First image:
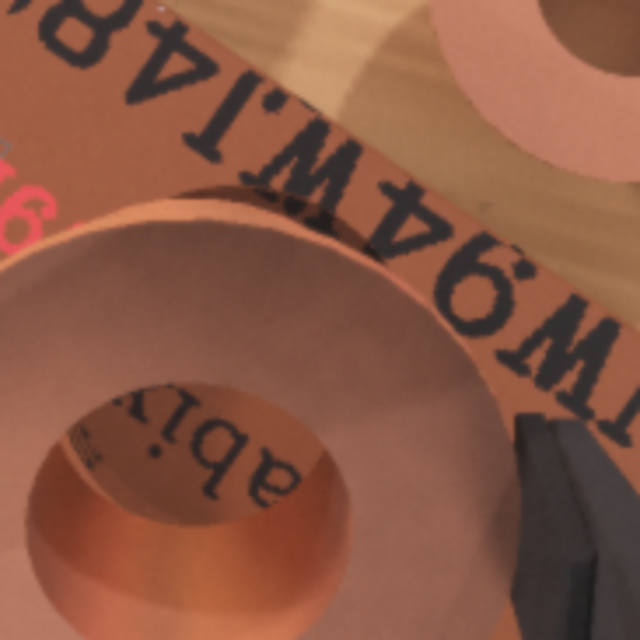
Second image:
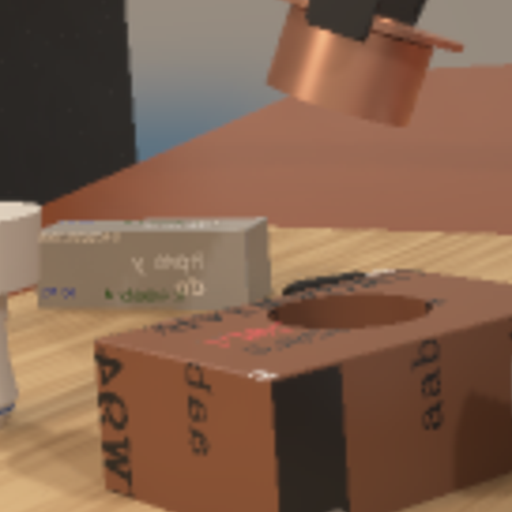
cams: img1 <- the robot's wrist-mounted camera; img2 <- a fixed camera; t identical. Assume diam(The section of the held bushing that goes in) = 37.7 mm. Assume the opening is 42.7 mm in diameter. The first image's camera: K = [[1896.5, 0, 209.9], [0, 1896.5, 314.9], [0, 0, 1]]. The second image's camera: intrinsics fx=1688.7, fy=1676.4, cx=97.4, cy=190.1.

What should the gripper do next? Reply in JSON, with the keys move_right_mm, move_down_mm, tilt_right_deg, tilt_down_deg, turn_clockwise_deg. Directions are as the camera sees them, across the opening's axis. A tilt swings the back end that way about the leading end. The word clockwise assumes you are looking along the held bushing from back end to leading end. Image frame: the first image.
{"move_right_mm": 0.0, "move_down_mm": 0.2, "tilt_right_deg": -4, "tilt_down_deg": -21, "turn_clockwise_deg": 0}
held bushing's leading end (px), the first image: [193, 400]
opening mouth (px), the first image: [235, 367]
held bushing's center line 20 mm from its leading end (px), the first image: [190, 508]
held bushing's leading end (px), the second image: [336, 104]
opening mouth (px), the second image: [349, 310]
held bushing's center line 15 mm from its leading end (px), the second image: [354, 48]
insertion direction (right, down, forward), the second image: [0.08, 0.99, 0.13]
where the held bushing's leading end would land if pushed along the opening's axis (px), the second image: [348, 310]
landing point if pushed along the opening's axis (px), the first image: [235, 366]
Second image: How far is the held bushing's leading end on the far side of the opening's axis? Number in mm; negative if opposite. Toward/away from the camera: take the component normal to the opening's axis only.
0
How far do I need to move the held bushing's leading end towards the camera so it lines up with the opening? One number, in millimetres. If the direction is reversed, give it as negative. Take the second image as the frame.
0
